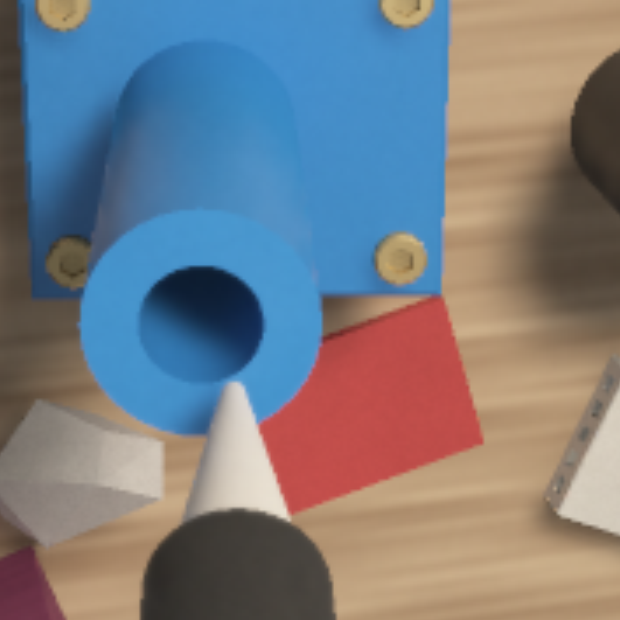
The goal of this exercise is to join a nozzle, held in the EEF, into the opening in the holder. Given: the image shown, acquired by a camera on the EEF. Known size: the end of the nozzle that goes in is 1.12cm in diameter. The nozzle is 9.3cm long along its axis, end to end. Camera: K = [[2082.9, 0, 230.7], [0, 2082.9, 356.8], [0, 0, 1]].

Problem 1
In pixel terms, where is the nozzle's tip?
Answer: (233, 392)
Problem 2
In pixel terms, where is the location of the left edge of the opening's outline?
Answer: (137, 325)
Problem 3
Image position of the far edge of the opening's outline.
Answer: (201, 383)
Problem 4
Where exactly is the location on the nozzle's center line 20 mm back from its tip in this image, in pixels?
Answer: (234, 483)
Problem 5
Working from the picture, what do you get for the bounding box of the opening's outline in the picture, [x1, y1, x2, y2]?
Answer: [138, 266, 263, 383]
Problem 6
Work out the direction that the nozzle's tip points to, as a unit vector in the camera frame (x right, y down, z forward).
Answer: [-0.01, -0.36, 0.93]
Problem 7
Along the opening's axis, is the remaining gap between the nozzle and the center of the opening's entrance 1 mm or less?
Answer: Yes
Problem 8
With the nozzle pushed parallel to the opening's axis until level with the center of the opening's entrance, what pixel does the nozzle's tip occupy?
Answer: (233, 392)
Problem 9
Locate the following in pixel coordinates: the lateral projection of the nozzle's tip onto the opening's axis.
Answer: (201, 325)
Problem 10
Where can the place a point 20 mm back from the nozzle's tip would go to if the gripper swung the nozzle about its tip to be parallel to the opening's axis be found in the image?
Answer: (234, 483)
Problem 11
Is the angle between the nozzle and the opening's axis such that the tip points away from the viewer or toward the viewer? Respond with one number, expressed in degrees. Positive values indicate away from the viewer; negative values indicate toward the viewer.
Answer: 0
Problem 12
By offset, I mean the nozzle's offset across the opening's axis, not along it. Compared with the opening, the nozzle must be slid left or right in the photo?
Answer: Left
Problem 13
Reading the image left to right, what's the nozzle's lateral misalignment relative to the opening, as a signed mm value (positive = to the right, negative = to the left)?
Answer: +3.0 mm
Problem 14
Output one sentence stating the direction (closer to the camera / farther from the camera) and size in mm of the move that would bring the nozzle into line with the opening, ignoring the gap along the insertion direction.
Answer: Move it 6.6 mm closer to the camera.
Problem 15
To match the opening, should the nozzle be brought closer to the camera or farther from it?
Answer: Closer
